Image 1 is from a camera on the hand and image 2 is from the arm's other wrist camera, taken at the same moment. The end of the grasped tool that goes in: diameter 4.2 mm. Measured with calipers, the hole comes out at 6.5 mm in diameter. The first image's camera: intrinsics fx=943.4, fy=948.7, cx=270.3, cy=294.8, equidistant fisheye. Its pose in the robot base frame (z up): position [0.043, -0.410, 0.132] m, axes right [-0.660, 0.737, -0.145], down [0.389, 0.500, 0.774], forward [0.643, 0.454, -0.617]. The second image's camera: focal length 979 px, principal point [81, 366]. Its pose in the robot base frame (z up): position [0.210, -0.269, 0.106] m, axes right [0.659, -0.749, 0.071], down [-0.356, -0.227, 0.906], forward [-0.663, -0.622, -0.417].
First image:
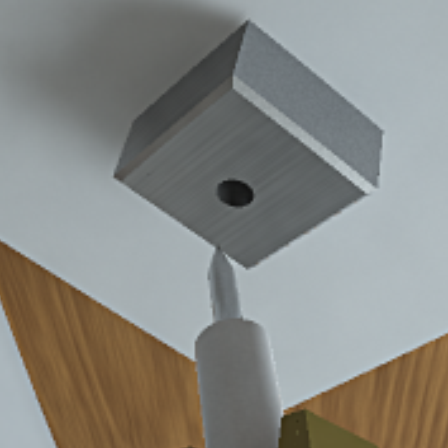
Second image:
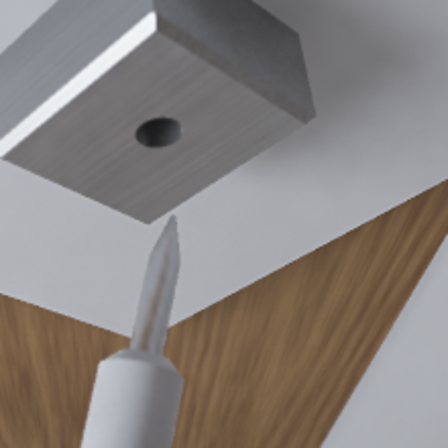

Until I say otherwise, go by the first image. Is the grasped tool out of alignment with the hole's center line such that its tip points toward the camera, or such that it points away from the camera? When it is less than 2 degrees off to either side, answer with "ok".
Away
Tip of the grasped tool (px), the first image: [217, 247]
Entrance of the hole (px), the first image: [235, 193]
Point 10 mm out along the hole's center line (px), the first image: [224, 237]
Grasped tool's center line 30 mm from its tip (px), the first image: [238, 389]
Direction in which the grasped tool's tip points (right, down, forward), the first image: [-0.14, -0.67, 0.73]
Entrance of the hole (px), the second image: [159, 133]
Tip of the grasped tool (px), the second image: [173, 215]
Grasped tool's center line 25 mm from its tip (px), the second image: [136, 398]
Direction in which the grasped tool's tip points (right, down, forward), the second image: [0.21, -0.94, 0.26]
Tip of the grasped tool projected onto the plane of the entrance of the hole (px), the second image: [163, 136]
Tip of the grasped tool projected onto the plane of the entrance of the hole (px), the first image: [231, 190]
